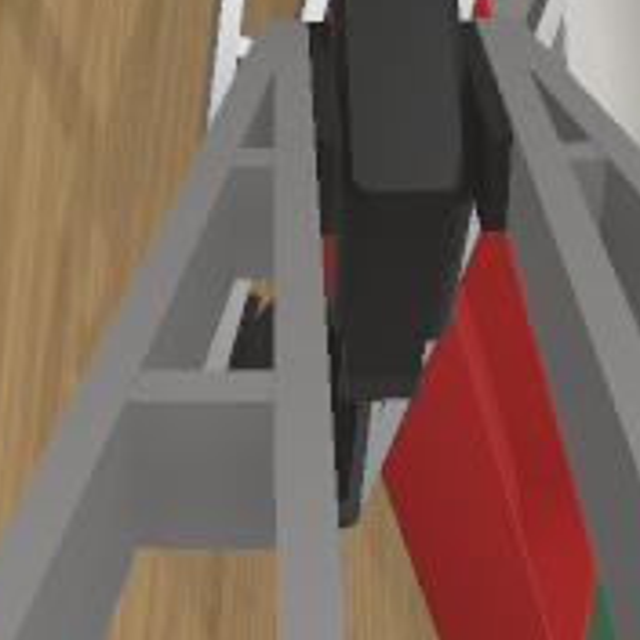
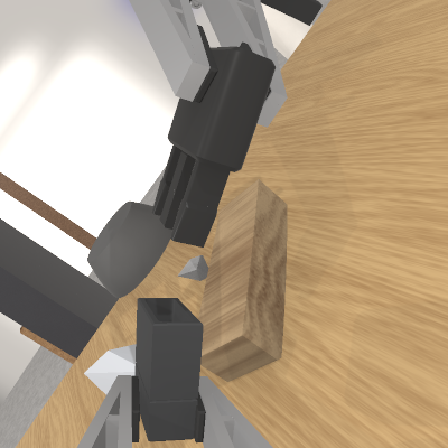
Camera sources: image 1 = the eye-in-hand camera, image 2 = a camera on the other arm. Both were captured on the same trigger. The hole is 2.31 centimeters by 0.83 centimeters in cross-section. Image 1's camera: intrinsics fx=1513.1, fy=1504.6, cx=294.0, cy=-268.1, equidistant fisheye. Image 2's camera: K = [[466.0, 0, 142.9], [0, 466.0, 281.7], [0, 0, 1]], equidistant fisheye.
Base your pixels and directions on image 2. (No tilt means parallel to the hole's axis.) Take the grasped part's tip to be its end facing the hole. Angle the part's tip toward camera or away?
toward
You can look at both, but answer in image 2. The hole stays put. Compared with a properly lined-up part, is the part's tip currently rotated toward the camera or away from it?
The tip is rotated 11° away from the camera.
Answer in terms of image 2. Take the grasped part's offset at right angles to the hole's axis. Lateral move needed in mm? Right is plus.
-1.2 mm
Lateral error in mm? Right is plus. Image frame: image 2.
1.2 mm
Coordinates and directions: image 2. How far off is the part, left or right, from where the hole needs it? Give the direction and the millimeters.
1.2 mm right
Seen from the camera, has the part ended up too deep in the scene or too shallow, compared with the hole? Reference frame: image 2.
Too shallow
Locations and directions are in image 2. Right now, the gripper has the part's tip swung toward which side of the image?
Left
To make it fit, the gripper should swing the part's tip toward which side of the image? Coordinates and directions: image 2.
Right
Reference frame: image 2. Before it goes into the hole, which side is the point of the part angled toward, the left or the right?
It's angled toward the left.
